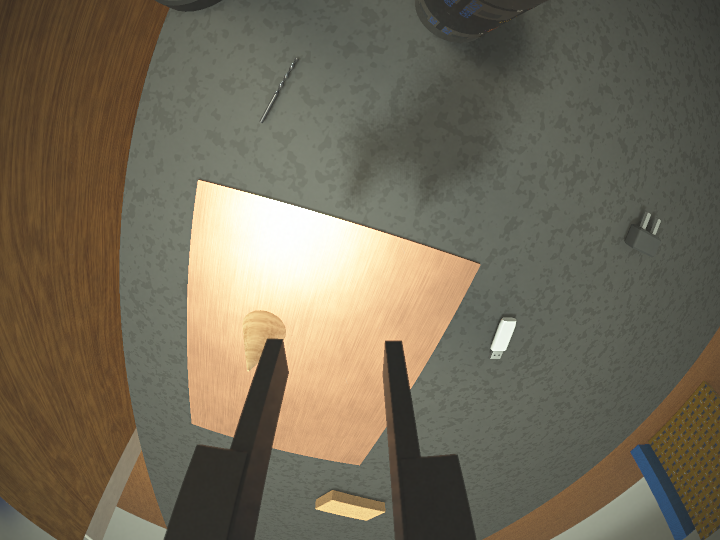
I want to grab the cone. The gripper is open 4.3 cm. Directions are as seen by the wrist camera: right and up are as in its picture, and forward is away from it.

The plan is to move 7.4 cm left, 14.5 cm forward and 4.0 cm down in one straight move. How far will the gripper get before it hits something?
About 12.4 cm
